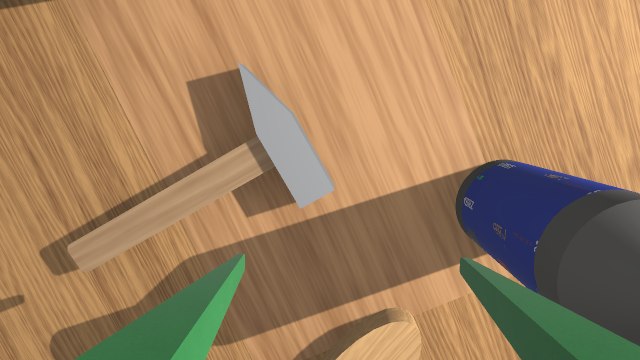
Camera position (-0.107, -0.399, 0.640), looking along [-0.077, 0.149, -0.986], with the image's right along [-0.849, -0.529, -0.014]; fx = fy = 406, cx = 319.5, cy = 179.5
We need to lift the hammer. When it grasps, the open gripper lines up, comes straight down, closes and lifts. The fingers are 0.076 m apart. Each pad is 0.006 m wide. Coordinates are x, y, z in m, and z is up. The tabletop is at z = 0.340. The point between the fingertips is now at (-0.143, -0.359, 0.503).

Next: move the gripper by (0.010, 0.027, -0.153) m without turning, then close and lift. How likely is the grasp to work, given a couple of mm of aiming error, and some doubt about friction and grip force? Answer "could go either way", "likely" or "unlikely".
unlikely
